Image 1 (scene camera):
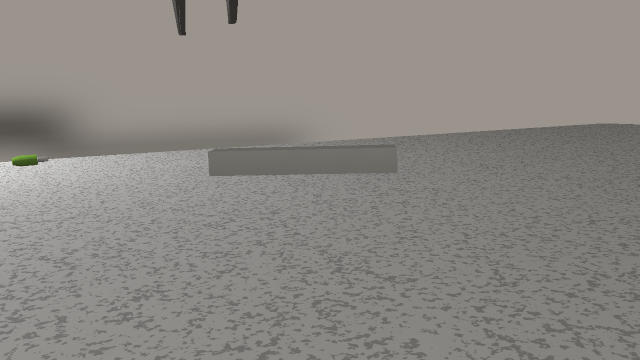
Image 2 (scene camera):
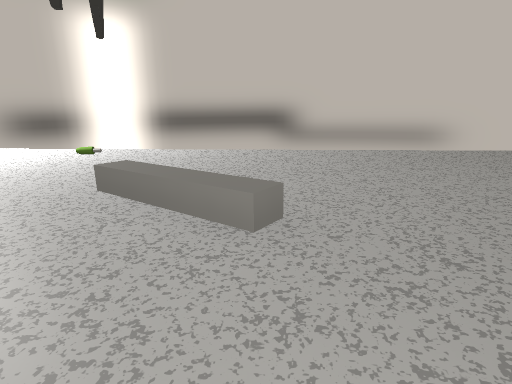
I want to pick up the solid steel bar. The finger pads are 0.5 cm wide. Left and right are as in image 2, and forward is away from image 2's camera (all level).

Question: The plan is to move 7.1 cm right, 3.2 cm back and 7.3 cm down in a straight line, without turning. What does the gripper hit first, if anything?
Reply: Nothing
